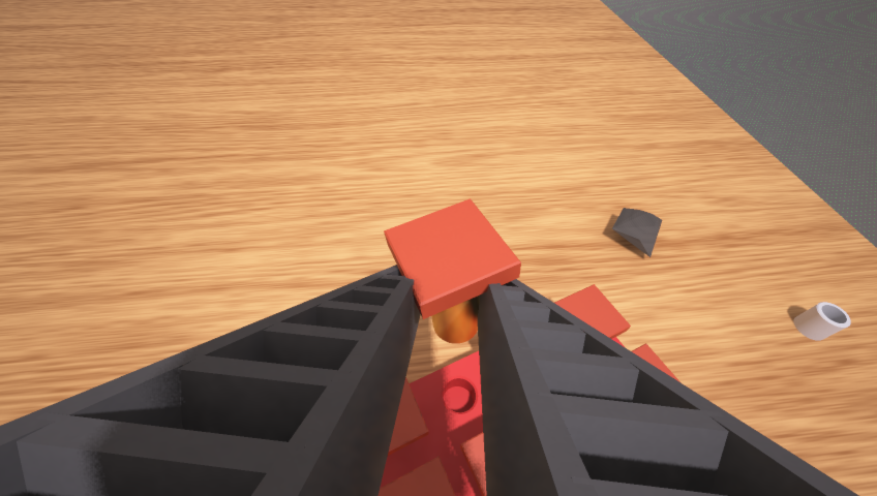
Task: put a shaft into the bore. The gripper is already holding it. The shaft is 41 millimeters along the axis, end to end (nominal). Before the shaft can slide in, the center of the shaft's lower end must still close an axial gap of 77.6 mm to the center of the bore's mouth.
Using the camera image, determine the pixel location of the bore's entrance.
x=459, y=394

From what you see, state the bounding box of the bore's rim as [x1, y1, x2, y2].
[443, 377, 475, 412]

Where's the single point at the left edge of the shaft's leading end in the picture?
x=433, y=319

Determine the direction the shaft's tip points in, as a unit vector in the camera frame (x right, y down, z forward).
[0.09, 0.67, 0.74]

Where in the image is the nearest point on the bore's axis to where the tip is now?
x=474, y=325

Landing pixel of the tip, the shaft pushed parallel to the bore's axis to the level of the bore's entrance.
x=447, y=392

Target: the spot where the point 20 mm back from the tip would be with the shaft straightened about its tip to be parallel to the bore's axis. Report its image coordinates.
x=459, y=291

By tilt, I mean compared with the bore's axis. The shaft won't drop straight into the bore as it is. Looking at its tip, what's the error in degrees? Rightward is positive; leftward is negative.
+7°

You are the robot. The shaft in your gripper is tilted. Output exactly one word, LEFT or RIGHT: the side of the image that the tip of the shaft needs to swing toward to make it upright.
LEFT

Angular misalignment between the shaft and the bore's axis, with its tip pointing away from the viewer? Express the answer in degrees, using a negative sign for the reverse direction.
-1
